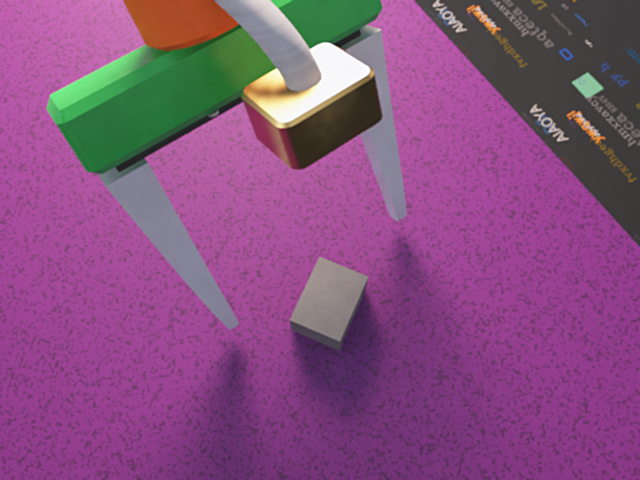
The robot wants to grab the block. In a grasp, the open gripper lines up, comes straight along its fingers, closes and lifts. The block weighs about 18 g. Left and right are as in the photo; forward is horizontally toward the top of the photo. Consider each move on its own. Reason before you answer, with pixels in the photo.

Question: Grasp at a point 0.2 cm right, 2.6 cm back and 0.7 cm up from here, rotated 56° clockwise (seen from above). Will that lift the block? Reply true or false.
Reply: Open fingertips: (230, 277) and (416, 346)
Their height above the table: 1.7 cm
Way in: clear.
The fingers overlap it by 0.5 cm from their tips.
Width at the pads: 2.7 cm
Once gripped, the pads press on it head-on.
Weight: about 18 g
Center of mass: (329, 303)
The pads can hold that.
Answer: true

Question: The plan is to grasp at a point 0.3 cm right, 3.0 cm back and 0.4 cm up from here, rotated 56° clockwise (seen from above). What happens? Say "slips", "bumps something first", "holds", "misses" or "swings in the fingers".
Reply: Open fingertips: (232, 286) and (417, 355)
Their height above the table: 1.4 cm
Way in: clear.
The fingers overlap it by 0.9 cm from their tips.
Width at the pads: 2.7 cm
Once gripped, the pads press on it head-on.
Weight: about 18 g
Center of mass: (329, 303)
The pads can hold that.
Answer: holds

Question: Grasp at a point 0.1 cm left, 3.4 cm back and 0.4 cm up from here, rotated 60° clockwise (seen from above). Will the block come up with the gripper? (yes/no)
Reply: Open fingertips: (227, 287) and (407, 370)
Their height above the table: 1.4 cm
Way in: clear.
The fingers overlap it by 0.9 cm from their tips.
Width at the pads: 2.7 cm
Once gripped, the pads press on it head-on.
Weight: about 18 g
Center of mass: (329, 303)
The pads can hold that.
Answer: yes

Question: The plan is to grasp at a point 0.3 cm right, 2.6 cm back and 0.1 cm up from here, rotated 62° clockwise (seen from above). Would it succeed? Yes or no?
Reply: Open fingertips: (239, 271) and (413, 359)
Their height above the table: 1.1 cm
Way in: clear.
The fingers overlap it by 1.3 cm from their tips.
Width at the pads: 2.8 cm
Once gripped, the pads press on it head-on.
Weight: about 18 g
Center of mass: (329, 303)
The pads can hold that.
Answer: Yes

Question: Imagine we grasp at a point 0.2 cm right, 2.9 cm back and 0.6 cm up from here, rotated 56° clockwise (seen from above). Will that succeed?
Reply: Open fingertips: (230, 283) and (416, 352)
Their height above the table: 1.6 cm
Way in: clear.
The fingers overlap it by 0.6 cm from their tips.
Width at the pads: 2.8 cm
Once gripped, the pads press on it head-on.
Weight: about 18 g
Center of mass: (329, 303)
The pads can hold that.
Answer: Yes.

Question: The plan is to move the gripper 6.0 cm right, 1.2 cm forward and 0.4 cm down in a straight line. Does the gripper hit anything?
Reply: Path of the gripper's tip: (317, 268) to (426, 250)
Height above the table: 1.0 cm to 0.6 cm
After 3.0 cm, a finger hits the block at (295, 314).
Answer: Yes.
